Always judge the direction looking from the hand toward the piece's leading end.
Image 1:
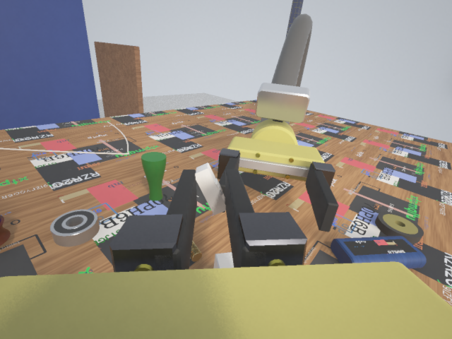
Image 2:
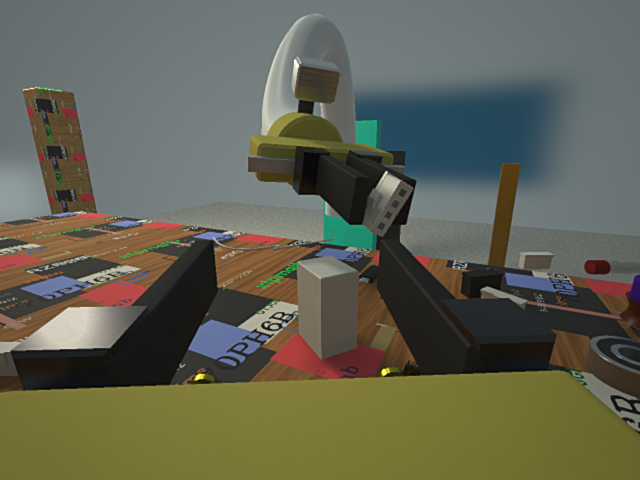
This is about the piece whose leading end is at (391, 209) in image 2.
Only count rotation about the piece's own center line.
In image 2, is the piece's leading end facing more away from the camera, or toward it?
toward
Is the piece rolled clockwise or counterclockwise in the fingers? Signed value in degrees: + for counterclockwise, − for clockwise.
24.1
